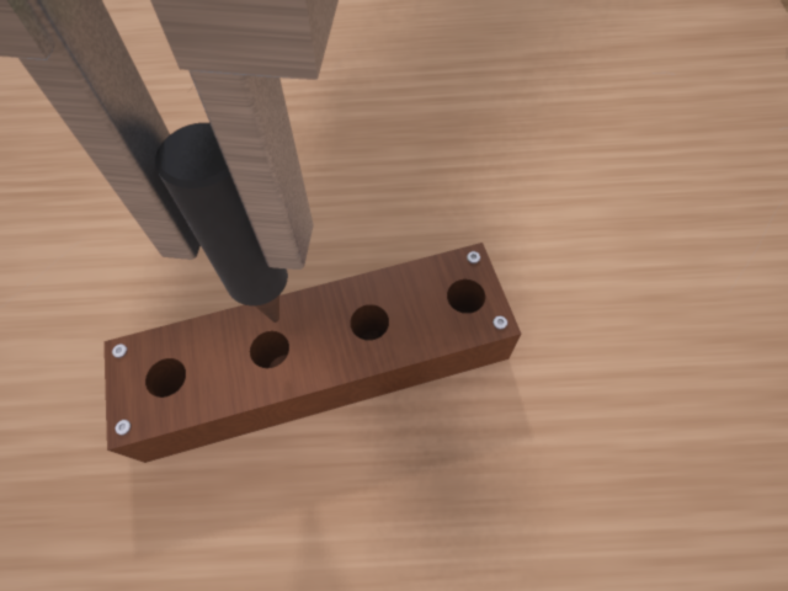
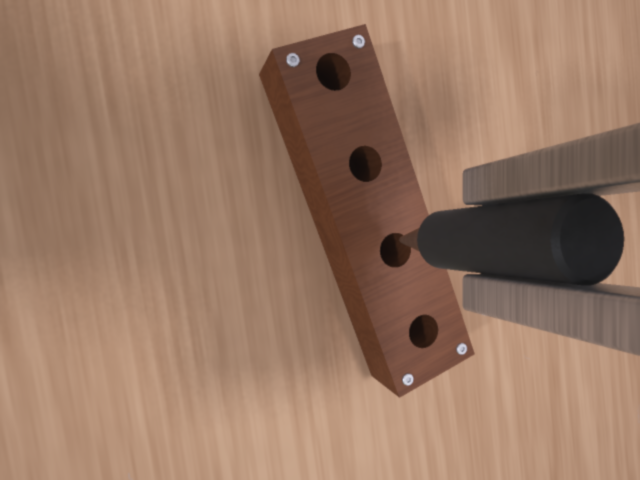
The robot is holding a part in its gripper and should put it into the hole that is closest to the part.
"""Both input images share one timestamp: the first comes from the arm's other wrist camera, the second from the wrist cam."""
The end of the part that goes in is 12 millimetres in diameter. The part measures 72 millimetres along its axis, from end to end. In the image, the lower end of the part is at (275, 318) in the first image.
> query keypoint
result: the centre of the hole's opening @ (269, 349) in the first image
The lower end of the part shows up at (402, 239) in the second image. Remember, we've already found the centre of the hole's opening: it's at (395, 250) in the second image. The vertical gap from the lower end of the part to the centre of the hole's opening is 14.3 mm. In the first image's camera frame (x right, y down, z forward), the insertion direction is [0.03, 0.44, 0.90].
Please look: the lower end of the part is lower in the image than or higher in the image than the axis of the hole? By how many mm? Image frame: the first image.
higher, 4.6 mm

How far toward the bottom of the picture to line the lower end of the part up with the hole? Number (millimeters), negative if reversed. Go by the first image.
+4.6

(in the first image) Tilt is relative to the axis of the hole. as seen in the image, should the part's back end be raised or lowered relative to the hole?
it should be lowered.
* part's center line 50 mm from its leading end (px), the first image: (231, 222)
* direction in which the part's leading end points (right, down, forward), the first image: [0.00, 0.48, 0.88]
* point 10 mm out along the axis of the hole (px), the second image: (409, 251)
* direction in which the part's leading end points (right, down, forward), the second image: [-0.28, 0.00, 0.96]
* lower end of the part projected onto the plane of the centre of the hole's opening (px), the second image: (383, 238)
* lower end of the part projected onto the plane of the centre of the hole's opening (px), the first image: (285, 336)
